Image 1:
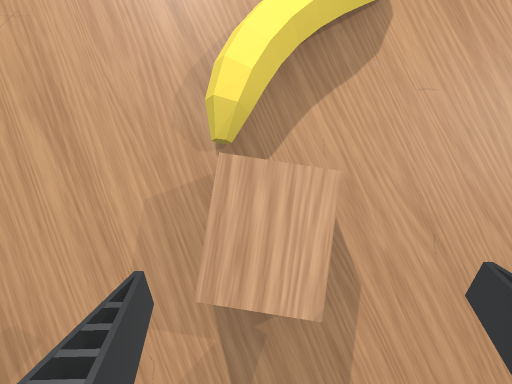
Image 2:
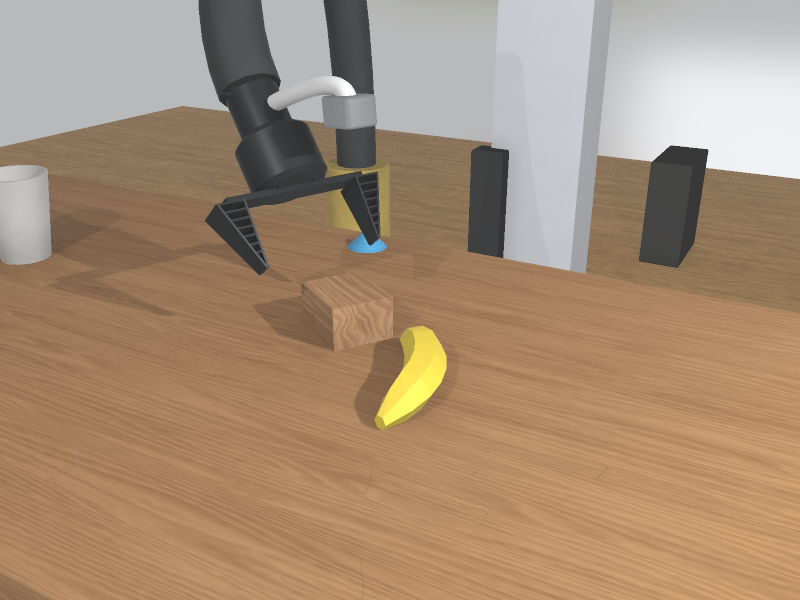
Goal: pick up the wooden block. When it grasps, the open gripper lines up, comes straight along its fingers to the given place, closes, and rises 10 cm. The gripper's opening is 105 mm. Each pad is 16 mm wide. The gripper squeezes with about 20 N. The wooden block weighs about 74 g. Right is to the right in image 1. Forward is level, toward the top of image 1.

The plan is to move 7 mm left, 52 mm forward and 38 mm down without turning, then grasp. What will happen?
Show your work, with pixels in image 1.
Open fingertips: [166, 156] and [392, 150]
Their height above the table: 26 mm
Way in: clear.
The fingers overlap it by 20 mm from their tips.
Width at the pads: 55 mm
Once gripped, the pads press on it about 10° from head-on.
Weight: about 74 g
Center of mass: [267, 233]
The pads can hold that.
Answer: It's held firmly, and lifts cleanly.
